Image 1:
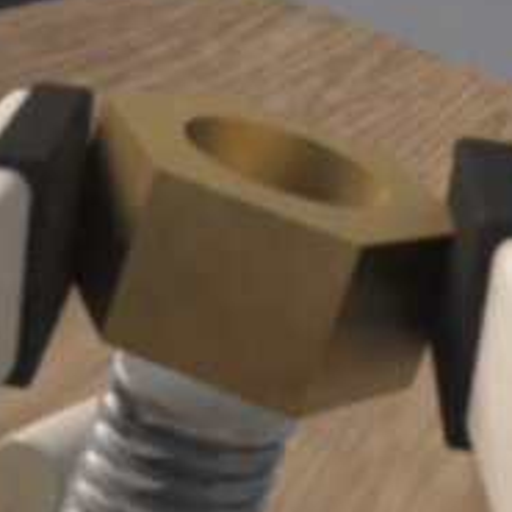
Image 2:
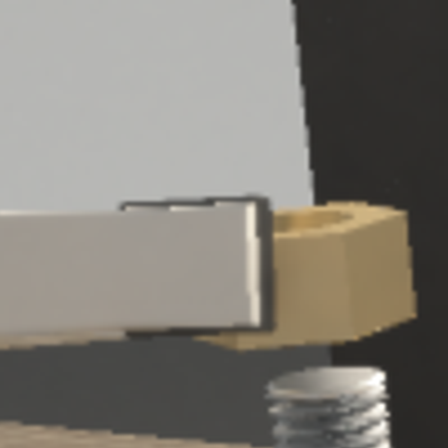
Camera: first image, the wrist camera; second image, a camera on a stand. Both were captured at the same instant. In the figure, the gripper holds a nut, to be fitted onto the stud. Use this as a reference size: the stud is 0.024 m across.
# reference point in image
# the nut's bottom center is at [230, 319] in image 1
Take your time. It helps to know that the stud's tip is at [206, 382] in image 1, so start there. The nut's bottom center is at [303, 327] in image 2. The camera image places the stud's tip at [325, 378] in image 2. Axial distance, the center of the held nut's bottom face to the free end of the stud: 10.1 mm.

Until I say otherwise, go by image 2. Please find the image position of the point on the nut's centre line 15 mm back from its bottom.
[294, 250]

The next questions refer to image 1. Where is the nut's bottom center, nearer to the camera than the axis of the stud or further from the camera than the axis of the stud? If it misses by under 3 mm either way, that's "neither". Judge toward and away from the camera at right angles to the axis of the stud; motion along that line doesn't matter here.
nearer

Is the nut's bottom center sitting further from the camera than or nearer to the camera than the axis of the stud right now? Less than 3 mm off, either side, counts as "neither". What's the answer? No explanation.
nearer

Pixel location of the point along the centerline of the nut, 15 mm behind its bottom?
[270, 202]

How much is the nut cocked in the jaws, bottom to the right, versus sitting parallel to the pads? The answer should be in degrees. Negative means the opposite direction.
-11

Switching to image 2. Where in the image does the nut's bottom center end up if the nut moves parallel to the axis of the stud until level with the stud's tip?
[308, 378]

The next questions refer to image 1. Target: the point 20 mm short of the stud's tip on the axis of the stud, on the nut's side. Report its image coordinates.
[258, 233]

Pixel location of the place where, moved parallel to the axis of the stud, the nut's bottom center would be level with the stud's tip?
[203, 395]

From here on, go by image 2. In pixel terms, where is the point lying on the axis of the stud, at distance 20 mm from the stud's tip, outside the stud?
[314, 276]

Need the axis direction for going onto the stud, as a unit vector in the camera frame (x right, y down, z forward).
[0.09, 0.93, 0.36]
